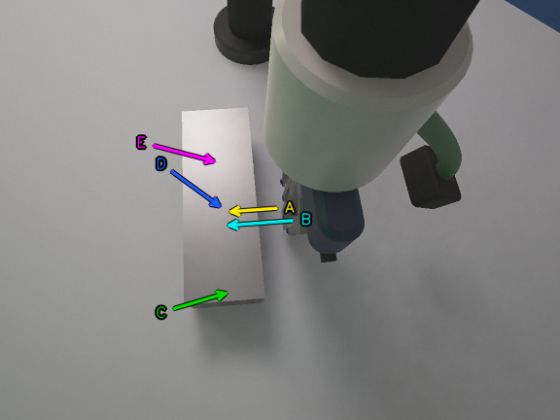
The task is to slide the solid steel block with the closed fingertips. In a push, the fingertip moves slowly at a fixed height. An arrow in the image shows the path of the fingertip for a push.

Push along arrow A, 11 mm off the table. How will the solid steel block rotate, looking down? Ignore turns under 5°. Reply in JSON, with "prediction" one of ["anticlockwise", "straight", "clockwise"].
{"prediction": "straight"}
